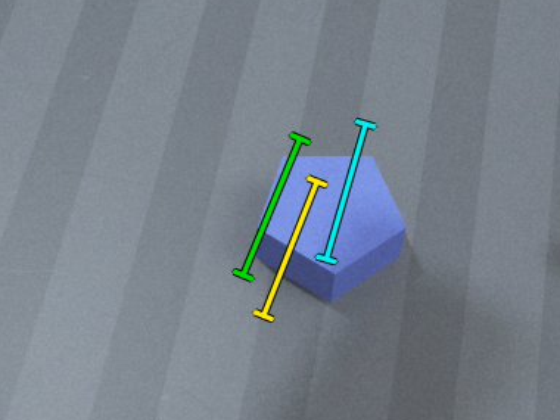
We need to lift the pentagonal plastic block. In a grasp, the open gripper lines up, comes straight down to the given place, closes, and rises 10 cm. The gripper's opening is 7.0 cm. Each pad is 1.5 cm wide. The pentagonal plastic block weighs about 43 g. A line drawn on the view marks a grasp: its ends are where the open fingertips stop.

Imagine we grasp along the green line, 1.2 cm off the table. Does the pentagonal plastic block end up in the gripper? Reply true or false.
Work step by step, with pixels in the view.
Open fingertips: (243, 275) and (300, 138)
Way in: clear.
The fingers overlap it by 1.0 cm from their tips.
Width at the pads: 4.0 cm
Once gripped, the pads press on it about 20° from head-on.
Weight: about 43 g
Center of mass: (328, 222), 2.2 cm horizontally from the middle of where it's gripped
The pads can hold that.
Answer: true
